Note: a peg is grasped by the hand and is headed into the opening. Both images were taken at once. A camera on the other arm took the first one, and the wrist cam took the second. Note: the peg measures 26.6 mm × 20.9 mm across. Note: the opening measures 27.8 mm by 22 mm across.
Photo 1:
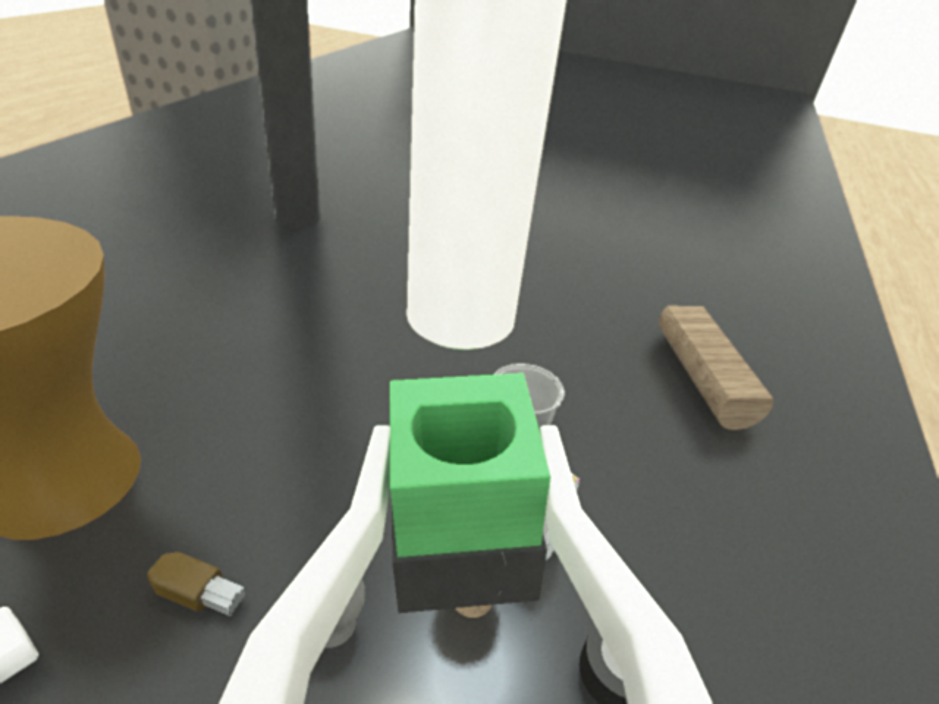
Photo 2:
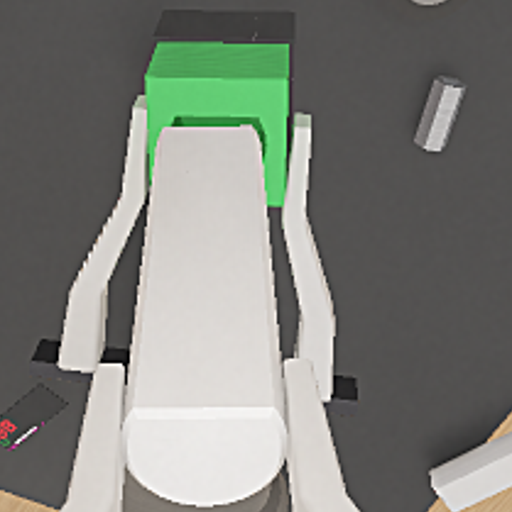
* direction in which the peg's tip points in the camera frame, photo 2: [0.00, -0.51, 0.86]
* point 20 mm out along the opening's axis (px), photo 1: (464, 365)
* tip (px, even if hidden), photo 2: (208, 152)
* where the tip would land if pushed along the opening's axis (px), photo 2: (216, 110)
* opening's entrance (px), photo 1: (463, 423)
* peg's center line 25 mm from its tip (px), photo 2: (208, 197)
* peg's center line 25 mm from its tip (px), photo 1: (469, 227)
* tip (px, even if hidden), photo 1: (460, 319)
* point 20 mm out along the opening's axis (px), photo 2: (211, 176)
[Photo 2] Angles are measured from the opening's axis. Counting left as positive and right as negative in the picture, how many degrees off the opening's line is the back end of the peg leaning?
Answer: -4°
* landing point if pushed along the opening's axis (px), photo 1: (460, 397)
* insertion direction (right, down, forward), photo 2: [0.07, -0.52, 0.85]
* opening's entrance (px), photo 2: (216, 144)
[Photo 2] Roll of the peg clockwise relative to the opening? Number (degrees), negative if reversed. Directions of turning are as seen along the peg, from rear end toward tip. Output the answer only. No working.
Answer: 0
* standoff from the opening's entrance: 0.0266 m
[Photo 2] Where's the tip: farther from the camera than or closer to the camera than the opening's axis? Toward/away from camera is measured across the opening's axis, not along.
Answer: closer
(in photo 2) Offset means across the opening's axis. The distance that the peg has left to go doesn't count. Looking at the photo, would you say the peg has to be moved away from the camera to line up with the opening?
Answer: Yes
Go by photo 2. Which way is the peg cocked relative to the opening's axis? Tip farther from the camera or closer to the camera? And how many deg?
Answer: 1° farther
